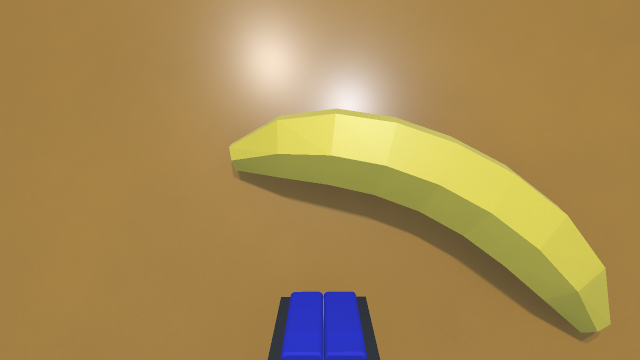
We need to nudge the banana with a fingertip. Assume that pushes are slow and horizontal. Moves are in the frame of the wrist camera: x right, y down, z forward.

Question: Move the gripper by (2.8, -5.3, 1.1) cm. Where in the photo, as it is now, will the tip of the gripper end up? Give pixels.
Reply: (411, 151)

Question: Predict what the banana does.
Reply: It slides, and turns clockwise by about 25° (seen from above).
